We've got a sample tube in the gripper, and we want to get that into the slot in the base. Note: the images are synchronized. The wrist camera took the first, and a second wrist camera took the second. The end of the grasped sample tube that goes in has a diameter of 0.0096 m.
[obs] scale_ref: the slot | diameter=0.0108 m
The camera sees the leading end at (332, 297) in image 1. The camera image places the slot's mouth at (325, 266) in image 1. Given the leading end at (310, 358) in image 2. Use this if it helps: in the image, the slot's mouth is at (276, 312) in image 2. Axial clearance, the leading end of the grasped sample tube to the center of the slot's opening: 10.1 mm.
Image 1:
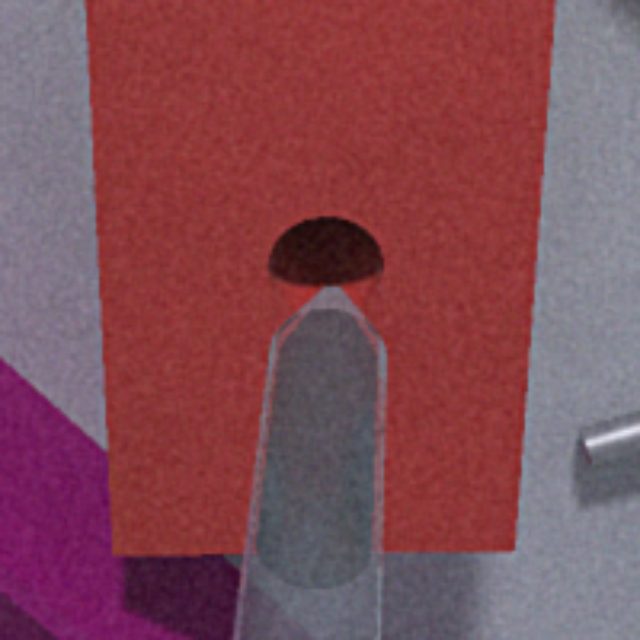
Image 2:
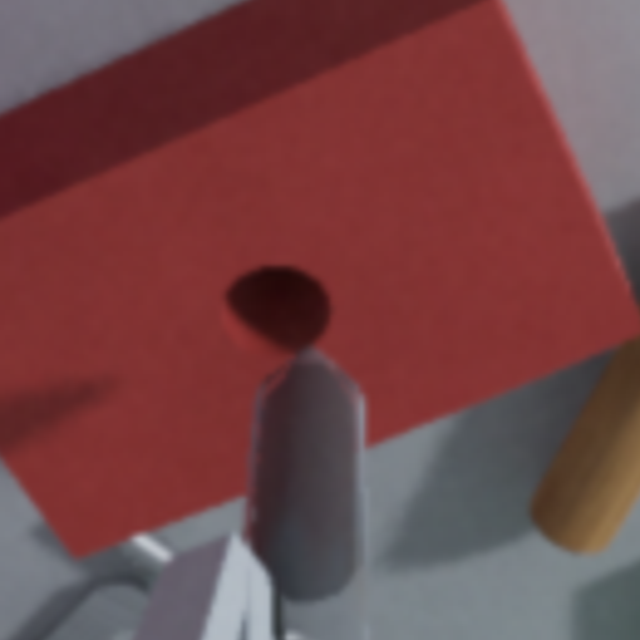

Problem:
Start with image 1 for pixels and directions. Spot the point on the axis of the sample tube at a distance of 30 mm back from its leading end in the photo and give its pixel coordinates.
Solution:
(314, 539)

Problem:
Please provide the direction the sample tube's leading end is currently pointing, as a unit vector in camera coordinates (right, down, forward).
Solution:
[0.09, -0.42, 0.91]

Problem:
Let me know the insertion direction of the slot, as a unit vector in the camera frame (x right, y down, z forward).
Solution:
[-0.01, -0.40, 0.92]

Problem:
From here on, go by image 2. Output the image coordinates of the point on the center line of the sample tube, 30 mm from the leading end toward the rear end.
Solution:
(303, 557)

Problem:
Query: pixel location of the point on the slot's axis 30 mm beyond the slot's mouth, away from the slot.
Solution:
(283, 510)

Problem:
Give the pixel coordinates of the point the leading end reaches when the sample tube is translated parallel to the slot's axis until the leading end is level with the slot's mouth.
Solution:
(306, 299)

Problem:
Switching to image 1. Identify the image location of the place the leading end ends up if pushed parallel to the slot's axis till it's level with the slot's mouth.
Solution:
(326, 236)

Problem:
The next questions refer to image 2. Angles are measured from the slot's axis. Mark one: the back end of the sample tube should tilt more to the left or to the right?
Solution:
right

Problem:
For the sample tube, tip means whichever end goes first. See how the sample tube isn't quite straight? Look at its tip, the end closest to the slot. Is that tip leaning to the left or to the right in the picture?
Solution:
Right

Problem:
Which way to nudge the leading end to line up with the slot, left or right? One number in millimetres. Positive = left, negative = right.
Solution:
3

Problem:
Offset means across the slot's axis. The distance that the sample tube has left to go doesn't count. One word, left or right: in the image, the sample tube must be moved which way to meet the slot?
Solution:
left

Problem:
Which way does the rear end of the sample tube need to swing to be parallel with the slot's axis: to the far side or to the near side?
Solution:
far side

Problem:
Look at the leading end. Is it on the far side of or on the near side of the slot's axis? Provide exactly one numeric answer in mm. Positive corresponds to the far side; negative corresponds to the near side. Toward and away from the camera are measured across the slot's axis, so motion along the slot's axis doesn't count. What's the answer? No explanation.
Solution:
-1

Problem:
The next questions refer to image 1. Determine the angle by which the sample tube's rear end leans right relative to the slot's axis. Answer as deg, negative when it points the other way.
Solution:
-5

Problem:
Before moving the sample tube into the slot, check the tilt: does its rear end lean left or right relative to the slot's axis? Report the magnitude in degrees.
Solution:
left, 5 degrees
